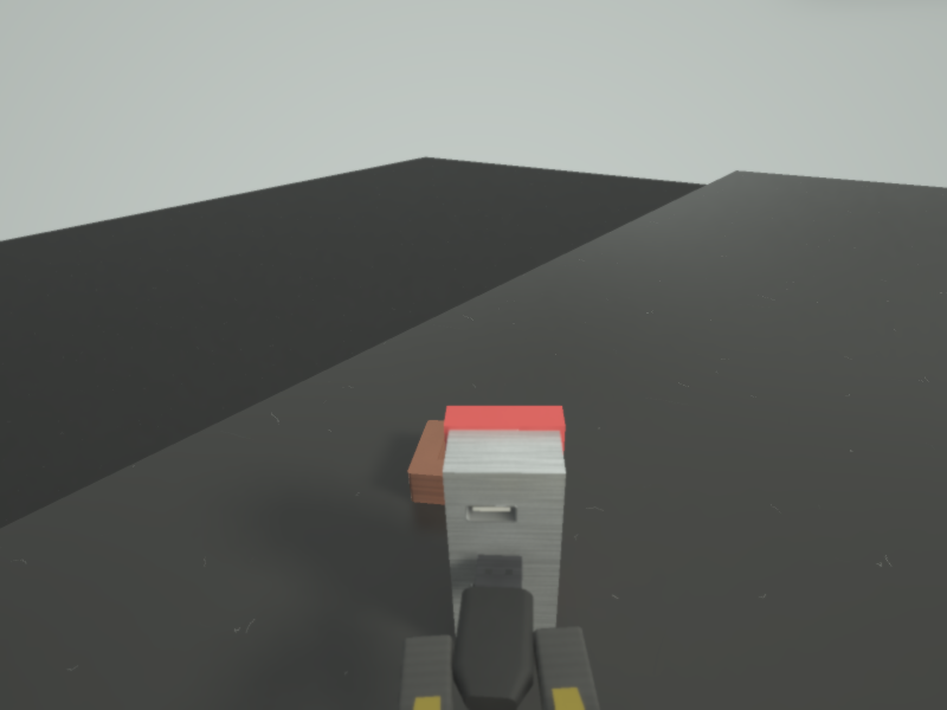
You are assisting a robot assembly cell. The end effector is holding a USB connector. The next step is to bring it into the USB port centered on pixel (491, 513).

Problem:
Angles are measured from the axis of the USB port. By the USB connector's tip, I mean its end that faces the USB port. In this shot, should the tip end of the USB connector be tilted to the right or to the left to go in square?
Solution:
It should be tilted to the left.

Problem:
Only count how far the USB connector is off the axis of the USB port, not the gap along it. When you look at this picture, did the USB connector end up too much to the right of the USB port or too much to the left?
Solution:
right

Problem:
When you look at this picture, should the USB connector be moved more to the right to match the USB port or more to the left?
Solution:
left

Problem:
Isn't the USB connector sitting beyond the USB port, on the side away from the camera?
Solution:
Yes

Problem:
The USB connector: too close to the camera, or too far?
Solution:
Too far
